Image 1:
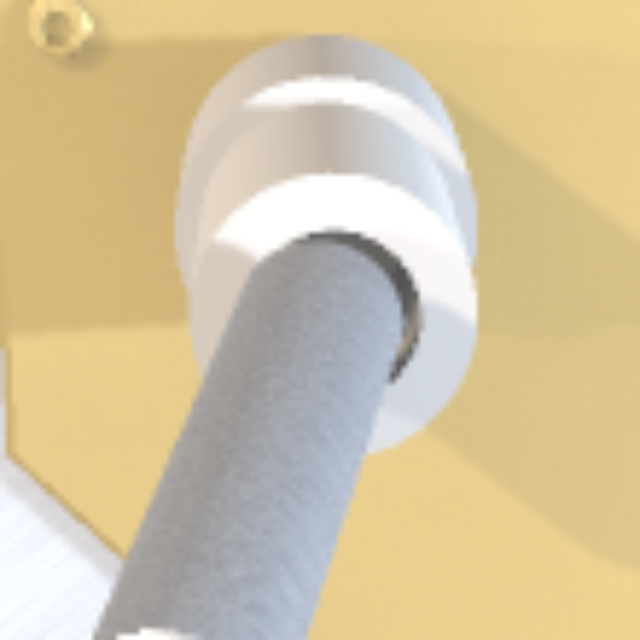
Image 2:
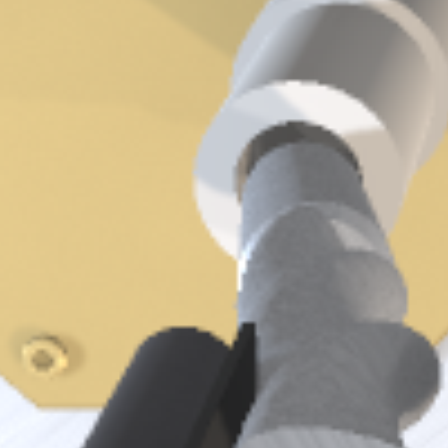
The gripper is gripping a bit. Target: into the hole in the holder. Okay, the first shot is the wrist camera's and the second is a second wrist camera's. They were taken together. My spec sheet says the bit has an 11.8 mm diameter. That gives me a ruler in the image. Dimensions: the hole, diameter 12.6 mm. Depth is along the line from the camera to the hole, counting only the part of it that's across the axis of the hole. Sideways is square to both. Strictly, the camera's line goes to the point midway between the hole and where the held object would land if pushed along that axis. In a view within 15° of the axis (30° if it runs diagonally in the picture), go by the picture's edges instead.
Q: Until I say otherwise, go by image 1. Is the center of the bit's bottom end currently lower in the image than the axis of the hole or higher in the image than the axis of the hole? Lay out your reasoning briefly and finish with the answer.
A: Leading end at (323, 311), hole at (333, 318)
Gap along the axis ≈ 2.5 mm
Pushed straight in, it lands at (322, 304)
Its miss has a component of 14.5 px up in the image
Scale that way ≈ 13.87 px/mm
Offset = 14.5 / 13.87 = 1.0 mm
Final answer: higher
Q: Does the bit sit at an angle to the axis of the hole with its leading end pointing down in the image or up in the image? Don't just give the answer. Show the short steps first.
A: Leading end at (323, 311)
30 mm back along its center line: (248, 512)
If it were straight, that would be at (330, 418)
The difference has a component of 99.5 px down in the image
At about 15.66 px/mm, that's 99.5 / 15.66 = 6.4 mm
Its tail end leans asin(6.4 / 30) = 12° that way, so its leading end points up in the image
Final answer: up
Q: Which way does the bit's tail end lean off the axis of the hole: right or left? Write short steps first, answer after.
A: Leading end at (323, 311)
30 mm back along its center line: (248, 512)
If it were straight, that would be at (330, 418)
The difference has a component of 81.7 px left
At about 16.11 px/mm, that's 81.7 / 16.11 = 5.1 mm
Its tail end leans asin(5.1 / 30) = 10° that way, so its leading end points right
Final answer: left
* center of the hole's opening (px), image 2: (298, 182)
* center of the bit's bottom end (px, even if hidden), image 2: (303, 200)
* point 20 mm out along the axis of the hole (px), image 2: (265, 252)
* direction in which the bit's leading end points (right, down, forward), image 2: [-0.17, -0.01, 0.99]
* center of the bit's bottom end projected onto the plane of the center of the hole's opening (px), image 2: (307, 192)
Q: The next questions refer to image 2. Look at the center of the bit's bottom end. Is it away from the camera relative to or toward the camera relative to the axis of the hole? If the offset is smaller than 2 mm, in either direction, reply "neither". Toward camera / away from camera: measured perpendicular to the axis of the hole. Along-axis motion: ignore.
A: neither
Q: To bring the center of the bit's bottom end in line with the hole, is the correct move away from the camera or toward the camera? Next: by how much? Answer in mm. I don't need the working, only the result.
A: 0.6 mm toward
